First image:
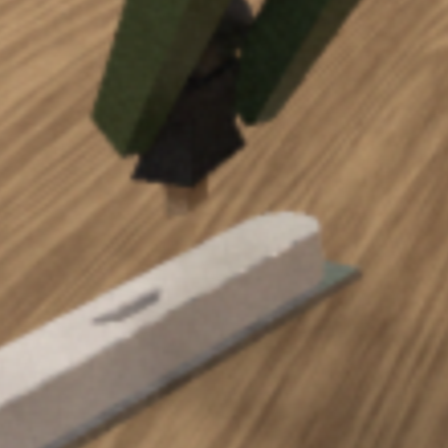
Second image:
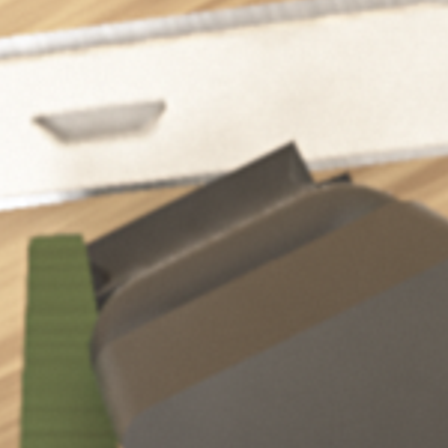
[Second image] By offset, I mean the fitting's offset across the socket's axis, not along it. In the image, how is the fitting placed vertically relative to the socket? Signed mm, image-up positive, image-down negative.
-10 mm
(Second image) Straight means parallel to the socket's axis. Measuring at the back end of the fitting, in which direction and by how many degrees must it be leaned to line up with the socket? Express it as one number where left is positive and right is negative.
+5°
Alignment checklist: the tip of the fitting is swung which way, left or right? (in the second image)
left
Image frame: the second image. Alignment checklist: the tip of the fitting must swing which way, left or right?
right
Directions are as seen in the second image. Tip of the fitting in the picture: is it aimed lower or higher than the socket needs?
higher
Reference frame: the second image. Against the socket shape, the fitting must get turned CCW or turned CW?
CW
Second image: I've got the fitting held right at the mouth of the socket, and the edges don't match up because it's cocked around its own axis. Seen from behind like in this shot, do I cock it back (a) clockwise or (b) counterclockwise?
a
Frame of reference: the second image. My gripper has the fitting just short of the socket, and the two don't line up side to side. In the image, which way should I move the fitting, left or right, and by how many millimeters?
Left, 9 mm
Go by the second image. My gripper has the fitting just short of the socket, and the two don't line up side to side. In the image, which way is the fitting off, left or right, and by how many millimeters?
Right, 9 mm
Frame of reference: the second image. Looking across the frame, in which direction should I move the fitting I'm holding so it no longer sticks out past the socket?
To the left.
